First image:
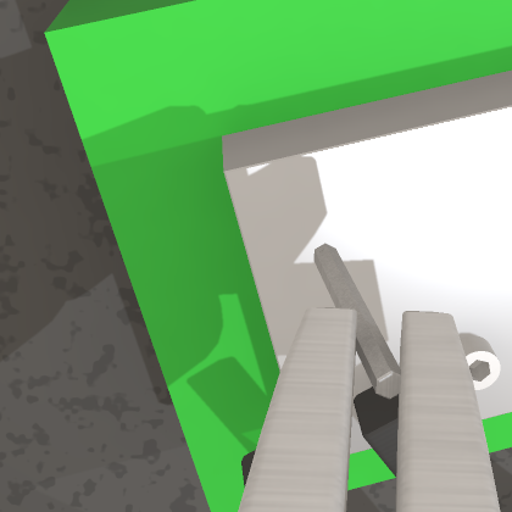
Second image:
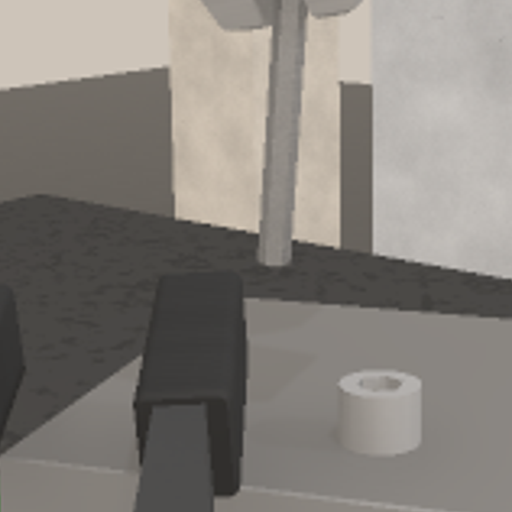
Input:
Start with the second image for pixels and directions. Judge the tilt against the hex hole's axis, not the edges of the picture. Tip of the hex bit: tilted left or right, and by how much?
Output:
Left by 5°

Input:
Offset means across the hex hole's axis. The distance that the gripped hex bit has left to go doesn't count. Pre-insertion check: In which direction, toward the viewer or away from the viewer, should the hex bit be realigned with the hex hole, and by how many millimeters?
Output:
Toward the viewer, 35.7 mm

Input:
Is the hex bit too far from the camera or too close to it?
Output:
Too far from the camera, by 35.7 mm.

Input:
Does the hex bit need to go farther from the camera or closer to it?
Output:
Closer to the camera, by 35.7 mm.

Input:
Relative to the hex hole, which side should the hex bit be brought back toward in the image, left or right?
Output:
Right

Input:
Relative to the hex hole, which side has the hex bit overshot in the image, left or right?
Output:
Left

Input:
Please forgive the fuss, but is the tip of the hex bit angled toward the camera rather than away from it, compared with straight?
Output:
No
